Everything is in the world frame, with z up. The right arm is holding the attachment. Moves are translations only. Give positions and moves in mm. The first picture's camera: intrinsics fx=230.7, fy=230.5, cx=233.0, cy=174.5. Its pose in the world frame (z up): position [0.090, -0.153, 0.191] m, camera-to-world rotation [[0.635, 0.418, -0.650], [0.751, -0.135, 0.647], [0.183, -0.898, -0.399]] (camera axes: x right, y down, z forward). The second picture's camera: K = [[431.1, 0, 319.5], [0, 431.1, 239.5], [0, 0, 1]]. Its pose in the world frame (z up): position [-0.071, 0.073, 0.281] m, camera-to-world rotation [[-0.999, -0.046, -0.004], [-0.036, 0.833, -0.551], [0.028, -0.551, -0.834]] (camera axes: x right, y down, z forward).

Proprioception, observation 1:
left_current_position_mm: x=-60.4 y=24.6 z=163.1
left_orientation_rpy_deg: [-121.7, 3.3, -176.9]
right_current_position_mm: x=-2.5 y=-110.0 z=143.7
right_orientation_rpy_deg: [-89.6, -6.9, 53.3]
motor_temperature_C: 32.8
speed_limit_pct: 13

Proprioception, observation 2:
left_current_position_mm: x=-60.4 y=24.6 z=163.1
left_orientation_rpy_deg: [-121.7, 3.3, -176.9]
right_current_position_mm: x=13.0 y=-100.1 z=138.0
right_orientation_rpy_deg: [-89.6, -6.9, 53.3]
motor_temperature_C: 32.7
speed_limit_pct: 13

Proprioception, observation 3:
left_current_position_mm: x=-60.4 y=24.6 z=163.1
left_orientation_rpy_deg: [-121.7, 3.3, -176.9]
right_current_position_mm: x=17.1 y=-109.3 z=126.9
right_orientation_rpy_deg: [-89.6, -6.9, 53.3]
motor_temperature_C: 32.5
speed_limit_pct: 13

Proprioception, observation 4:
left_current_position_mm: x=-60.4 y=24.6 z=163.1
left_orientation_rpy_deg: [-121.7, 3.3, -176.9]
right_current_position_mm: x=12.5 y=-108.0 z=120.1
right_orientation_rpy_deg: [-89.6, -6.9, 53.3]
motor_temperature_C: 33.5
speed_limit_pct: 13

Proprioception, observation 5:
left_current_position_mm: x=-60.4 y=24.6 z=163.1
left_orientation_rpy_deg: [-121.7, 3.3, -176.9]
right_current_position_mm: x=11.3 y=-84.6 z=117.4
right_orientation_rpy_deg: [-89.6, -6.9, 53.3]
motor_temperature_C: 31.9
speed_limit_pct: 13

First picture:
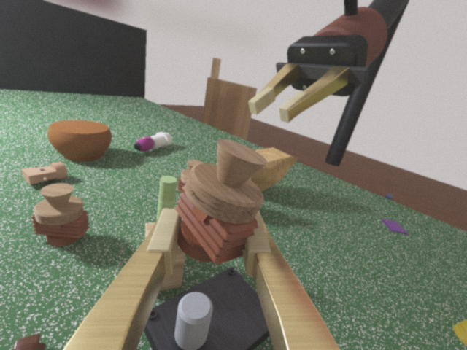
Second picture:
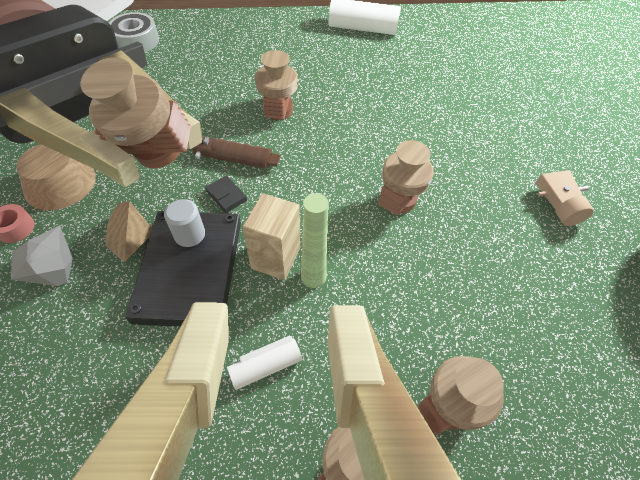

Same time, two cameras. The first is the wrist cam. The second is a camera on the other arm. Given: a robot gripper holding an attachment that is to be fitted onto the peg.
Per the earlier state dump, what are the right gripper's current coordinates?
x=11.3 y=-84.6 z=117.4
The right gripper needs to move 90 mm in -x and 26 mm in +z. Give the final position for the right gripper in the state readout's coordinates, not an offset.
x=-78.7 y=-84.6 z=143.4
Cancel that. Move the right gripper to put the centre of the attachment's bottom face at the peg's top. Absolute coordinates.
x=11.2 y=-80.8 z=67.4
